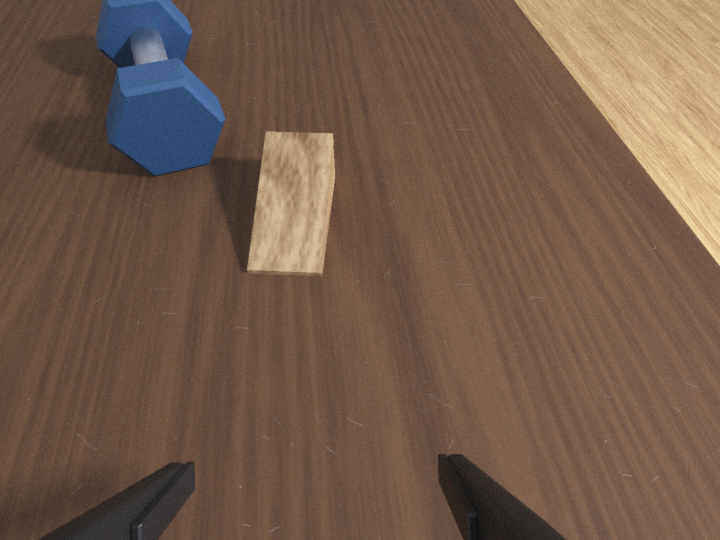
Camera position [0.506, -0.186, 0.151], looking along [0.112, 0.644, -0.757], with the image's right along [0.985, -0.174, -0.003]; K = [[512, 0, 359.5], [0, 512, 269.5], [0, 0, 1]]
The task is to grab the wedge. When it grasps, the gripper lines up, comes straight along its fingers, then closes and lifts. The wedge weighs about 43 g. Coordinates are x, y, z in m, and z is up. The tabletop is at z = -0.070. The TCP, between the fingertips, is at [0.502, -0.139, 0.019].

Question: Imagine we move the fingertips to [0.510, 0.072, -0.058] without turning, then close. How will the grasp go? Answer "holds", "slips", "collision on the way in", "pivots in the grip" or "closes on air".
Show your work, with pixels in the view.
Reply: Open fingertips: [247, 182] and [345, 180]
Their height above the table: 0.012 m
Way in: clear.
The fingers overlap it by 0.017 m from their tips.
Width at the pads: 0.042 m
Once gripped, the pads press on it about 5° from head-on.
Weight: about 43 g
Center of mass: [296, 193]
The pads can hold that.
Answer: holds
